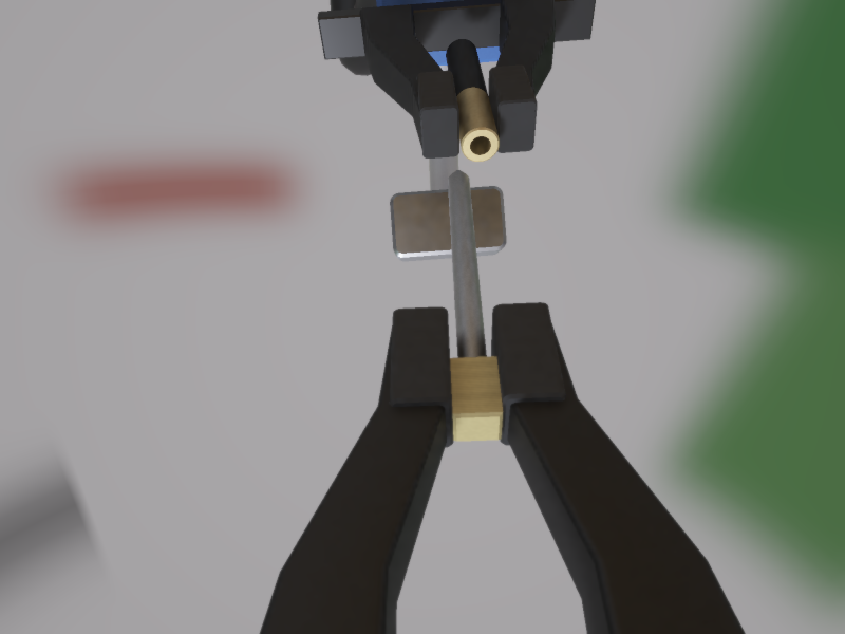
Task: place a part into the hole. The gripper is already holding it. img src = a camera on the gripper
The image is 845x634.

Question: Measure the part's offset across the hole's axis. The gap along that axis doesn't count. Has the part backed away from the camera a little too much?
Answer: No

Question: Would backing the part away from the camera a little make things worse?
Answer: No

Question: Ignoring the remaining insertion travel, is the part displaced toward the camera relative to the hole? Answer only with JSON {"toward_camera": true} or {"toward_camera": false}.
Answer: {"toward_camera": true}

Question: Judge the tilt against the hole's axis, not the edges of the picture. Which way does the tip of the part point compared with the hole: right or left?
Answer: Right

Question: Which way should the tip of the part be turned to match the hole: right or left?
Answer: Left

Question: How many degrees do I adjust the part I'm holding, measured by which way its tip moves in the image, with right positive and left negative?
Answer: -2°

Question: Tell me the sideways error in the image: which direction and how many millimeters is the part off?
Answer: Left, 6.2 mm

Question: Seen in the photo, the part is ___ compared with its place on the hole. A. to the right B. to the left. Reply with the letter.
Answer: B

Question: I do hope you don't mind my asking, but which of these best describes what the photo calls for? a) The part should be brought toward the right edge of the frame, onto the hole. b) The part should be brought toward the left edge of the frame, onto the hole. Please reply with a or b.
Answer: a
